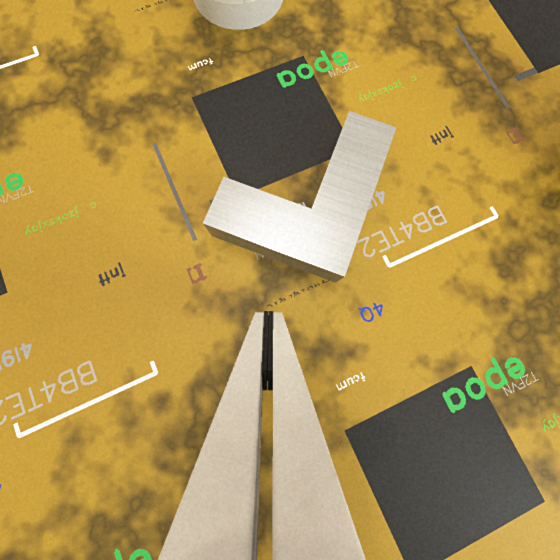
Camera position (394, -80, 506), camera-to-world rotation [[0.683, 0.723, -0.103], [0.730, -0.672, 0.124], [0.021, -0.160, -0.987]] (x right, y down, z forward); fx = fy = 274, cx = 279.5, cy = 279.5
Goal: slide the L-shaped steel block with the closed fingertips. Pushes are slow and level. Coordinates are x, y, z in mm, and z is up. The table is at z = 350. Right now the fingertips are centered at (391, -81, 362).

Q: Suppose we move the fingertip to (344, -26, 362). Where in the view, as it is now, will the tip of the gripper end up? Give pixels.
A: (282, 192)

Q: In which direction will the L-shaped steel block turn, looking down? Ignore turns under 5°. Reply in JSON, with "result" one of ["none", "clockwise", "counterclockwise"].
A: {"result": "clockwise"}
